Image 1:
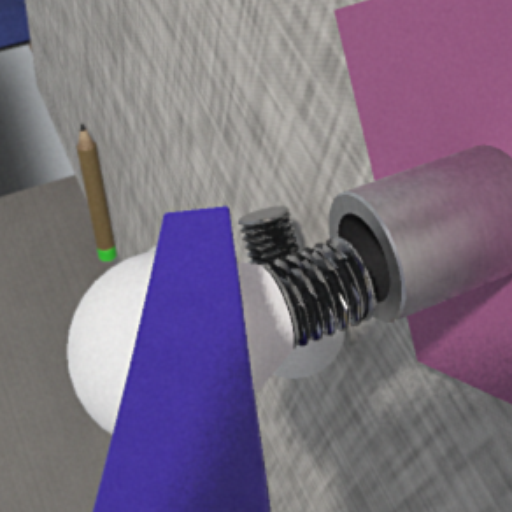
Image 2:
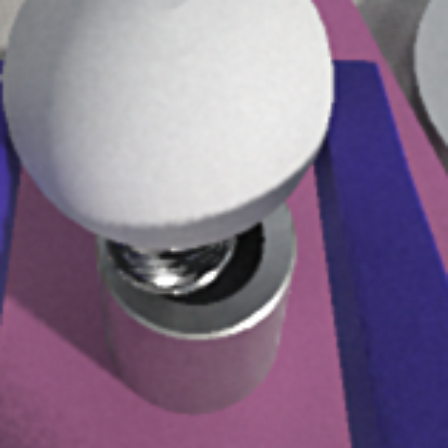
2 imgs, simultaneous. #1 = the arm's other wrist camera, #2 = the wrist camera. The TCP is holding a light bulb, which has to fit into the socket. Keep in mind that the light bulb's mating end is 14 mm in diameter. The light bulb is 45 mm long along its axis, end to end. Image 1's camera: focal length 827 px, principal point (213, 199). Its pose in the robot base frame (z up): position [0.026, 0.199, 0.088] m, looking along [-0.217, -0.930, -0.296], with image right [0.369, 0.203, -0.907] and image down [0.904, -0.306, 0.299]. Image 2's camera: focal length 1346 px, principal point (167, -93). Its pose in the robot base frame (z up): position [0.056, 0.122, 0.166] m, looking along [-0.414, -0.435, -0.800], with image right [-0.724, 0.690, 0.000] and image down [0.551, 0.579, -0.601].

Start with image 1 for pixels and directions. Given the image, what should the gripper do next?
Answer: Shift the light bulb 2.4 mm toward the top of the picture and 1.5 mm nearer to the camera. Then guide it straight in.
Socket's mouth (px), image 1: (362, 257)
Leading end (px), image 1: (353, 278)
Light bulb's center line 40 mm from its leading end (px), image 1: (105, 371)
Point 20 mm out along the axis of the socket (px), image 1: (245, 301)
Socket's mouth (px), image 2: (195, 238)
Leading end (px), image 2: (169, 233)
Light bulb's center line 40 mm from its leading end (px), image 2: (166, 21)
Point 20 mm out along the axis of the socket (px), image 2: (199, 151)
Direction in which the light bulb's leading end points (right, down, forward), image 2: [0.01, 0.61, 0.79]
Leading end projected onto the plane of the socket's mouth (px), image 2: (169, 241)
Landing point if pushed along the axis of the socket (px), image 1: (364, 273)

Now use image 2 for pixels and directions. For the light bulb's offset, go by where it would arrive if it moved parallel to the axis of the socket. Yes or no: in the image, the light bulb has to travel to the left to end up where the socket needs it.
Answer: No

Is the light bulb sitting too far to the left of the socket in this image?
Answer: Yes
